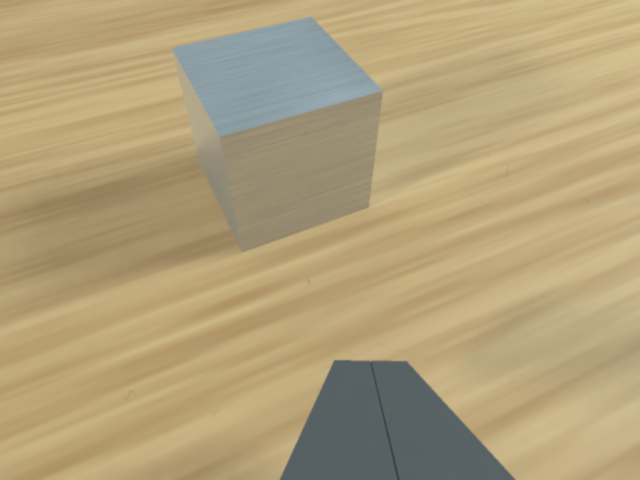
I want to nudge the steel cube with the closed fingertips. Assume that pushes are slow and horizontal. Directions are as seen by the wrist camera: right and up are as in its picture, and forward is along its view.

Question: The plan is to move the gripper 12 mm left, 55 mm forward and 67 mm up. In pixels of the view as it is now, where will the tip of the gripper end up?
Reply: [312, 121]

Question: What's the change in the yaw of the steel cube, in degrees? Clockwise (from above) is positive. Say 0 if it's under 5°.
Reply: -25
